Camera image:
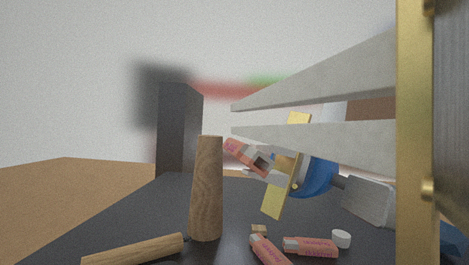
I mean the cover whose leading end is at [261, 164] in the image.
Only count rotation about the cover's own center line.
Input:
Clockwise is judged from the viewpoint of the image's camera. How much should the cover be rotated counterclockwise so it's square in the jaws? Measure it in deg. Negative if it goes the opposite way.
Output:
21
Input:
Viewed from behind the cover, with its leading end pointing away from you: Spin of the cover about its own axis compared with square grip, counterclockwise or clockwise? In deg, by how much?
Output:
21° counterclockwise
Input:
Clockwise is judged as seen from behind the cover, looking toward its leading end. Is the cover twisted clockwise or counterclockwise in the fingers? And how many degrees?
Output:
21° counterclockwise
